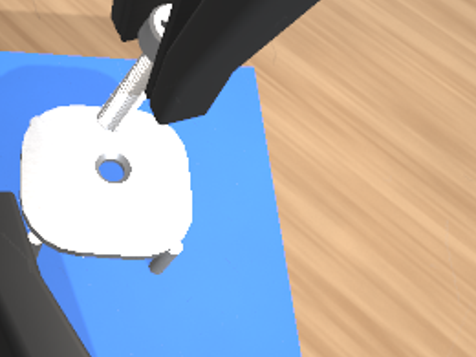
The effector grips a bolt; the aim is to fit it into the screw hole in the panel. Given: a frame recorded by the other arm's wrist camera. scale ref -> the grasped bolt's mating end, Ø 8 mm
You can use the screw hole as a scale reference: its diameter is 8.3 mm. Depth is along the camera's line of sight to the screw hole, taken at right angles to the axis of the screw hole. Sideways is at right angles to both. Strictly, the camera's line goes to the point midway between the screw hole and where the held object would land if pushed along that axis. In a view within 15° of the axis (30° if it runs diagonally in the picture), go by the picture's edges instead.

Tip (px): (109, 120)
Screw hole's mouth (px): (113, 167)
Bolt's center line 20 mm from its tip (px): (142, 78)
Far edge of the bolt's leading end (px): (114, 110)
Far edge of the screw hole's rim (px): (117, 157)
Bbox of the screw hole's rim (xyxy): [100, 156, 126, 179]
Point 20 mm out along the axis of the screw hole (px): (128, 135)
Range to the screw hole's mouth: 22.6 cm
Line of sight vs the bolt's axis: 41°
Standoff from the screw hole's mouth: 30.7 mm
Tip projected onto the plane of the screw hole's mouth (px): (88, 171)
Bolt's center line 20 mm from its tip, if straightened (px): (127, 78)

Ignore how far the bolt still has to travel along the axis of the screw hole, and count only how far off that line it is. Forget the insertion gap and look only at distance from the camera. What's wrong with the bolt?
Too close to the camera.

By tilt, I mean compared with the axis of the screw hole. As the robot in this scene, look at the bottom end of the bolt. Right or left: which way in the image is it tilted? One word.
left

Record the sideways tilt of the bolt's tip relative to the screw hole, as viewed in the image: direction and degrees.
Left, 9°

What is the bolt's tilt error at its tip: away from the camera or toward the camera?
The tip is off by 7° toward the camera.
